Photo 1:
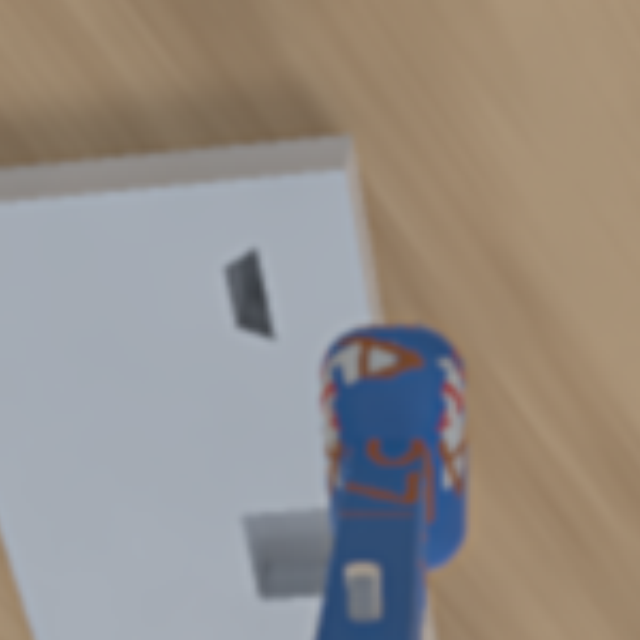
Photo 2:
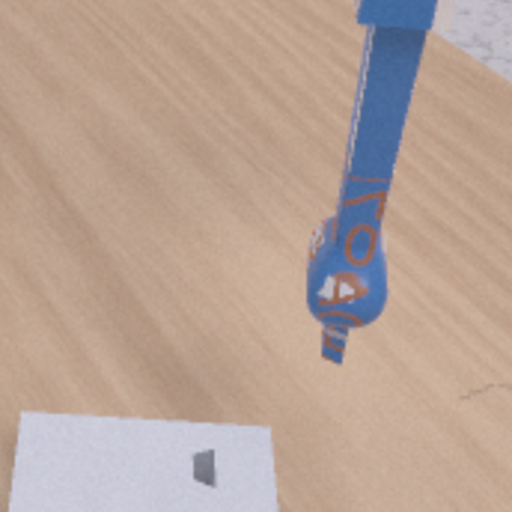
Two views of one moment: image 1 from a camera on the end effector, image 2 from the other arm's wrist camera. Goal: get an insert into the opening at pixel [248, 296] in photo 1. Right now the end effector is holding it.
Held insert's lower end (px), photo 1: x=405, y=367
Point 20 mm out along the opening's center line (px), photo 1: x=218, y=409
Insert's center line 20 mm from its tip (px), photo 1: x=390, y=504
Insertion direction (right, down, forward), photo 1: [0.00, -0.58, 0.81]
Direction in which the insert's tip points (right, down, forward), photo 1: [0.00, -0.58, 0.81]
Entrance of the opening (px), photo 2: x=203, y=467
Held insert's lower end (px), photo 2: x=331, y=347
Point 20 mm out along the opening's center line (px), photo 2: x=219, y=360
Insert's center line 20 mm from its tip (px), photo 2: x=356, y=224
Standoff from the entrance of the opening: 21 mm
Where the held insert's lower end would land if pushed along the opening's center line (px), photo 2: x=307, y=461
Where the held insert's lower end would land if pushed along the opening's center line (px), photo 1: x=418, y=250
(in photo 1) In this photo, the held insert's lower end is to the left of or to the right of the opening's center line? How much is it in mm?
14 mm right
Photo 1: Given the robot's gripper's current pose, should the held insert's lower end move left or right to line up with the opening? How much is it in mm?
14 mm left
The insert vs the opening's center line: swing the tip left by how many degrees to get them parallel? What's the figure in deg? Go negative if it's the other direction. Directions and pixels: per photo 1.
0
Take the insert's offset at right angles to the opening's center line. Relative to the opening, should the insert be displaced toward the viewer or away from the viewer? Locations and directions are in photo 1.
Away from the viewer
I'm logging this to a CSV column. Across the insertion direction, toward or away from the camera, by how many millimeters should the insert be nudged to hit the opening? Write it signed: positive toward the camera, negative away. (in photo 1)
-8
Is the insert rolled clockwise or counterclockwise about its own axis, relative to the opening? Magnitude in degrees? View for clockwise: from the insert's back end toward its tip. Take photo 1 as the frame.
6 degrees clockwise
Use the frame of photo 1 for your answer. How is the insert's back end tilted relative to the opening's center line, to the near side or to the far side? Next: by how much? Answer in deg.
0 degrees
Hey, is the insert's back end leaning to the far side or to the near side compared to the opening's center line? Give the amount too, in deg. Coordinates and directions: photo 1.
0 degrees
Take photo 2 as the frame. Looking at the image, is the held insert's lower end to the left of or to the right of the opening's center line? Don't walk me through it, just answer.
Right
